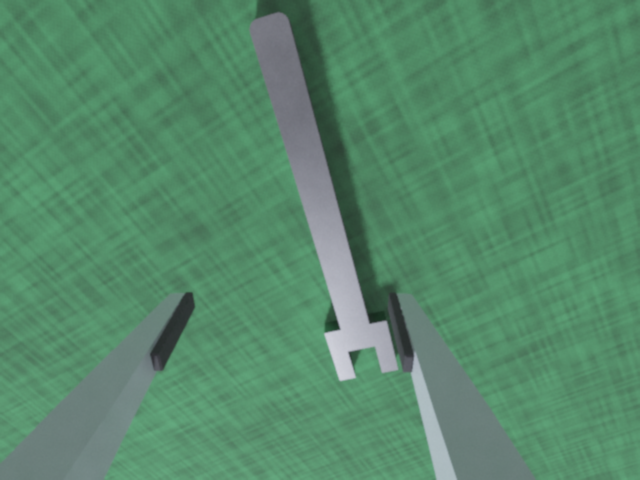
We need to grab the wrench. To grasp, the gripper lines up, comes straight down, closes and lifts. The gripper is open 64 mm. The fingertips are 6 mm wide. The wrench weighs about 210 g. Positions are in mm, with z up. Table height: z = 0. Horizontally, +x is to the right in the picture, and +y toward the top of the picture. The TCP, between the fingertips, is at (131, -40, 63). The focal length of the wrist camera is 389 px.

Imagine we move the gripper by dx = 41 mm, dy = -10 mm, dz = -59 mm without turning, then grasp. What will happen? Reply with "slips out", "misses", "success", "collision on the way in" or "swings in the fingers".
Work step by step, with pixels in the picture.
Open fingertips: (320, 245) and (455, 245)
Their height above the table: 4 mm
Way in: a finger hits the wrench at (319, 244).
Answer: collision on the way in

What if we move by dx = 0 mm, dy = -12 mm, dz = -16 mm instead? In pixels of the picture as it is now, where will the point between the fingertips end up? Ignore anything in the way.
(295, 300)

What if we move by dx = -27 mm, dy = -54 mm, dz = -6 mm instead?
(230, 401)
